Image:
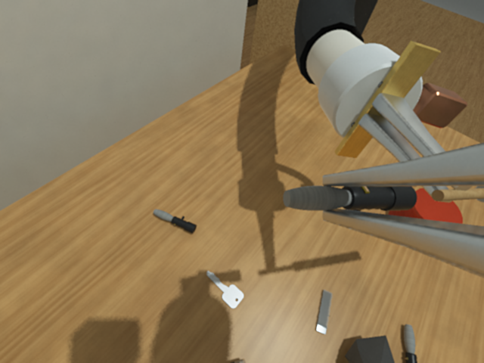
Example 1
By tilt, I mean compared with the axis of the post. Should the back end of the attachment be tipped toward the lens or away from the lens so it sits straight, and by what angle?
Toward the lens, 5°
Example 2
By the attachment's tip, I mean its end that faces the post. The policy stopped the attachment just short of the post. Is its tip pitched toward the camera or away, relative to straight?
Its tip is pitched toward the camera.
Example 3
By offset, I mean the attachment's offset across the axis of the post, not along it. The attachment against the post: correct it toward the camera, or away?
toward the camera
